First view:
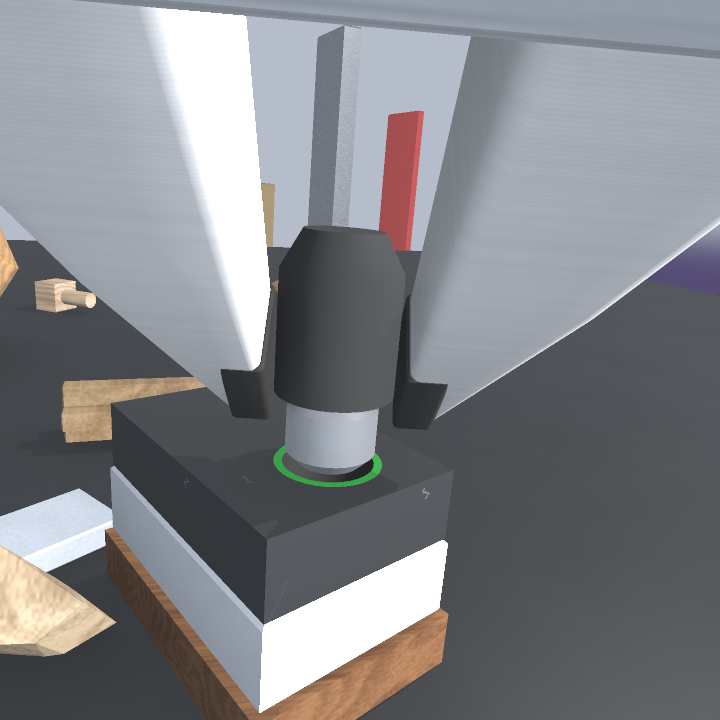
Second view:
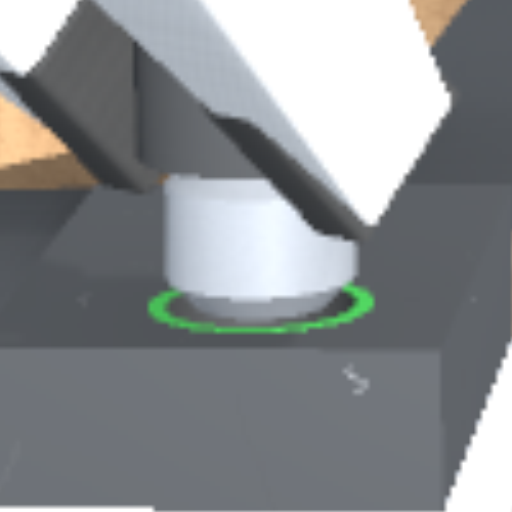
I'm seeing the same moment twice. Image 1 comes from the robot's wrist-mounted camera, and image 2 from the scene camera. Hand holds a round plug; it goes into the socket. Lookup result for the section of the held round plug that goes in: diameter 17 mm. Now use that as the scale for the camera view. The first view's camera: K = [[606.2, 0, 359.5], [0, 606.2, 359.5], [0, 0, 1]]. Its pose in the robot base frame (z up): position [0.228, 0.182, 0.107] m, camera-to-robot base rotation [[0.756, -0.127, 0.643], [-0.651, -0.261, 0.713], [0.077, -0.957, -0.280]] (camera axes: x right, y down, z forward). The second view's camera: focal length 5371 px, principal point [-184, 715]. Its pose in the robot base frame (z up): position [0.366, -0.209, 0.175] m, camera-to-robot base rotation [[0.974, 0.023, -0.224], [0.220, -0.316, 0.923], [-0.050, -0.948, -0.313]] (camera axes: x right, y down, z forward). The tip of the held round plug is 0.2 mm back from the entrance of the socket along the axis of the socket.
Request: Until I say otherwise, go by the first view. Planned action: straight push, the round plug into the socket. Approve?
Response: Yes. It's lined up and straight, so push it straight in.
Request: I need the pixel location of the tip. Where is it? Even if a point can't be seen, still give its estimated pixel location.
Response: [329, 460]
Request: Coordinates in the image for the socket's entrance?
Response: [328, 460]
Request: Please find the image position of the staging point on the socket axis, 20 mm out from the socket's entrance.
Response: [334, 360]
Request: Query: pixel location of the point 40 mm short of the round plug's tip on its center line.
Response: [344, 248]
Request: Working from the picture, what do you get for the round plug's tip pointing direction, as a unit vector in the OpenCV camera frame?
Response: [-0.08, 0.96, 0.28]
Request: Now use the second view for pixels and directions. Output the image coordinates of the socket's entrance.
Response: [260, 304]
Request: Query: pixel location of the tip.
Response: [261, 303]
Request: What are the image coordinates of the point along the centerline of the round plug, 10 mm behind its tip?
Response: [259, 195]
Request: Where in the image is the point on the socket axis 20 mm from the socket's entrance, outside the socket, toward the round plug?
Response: [255, 88]
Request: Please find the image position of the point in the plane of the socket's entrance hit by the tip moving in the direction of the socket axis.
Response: [261, 304]
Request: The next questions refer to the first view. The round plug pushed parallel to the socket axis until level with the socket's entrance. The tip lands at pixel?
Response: [329, 460]
